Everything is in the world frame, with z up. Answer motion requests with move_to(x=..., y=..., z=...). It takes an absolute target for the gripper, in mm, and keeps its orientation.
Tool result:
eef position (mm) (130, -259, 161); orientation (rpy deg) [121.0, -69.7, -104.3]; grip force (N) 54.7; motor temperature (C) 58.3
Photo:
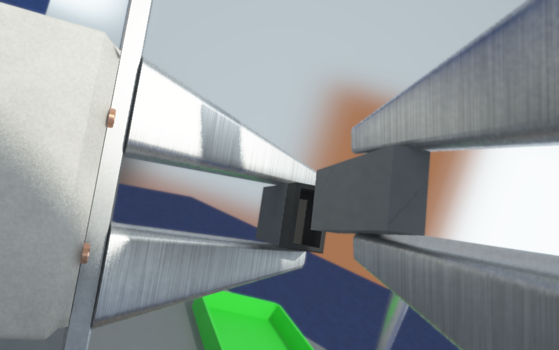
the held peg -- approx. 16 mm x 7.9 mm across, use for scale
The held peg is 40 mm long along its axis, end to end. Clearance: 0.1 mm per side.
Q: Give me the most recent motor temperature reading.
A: 58.3 C
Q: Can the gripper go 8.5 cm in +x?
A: move_to(x=215, y=-259, z=161)
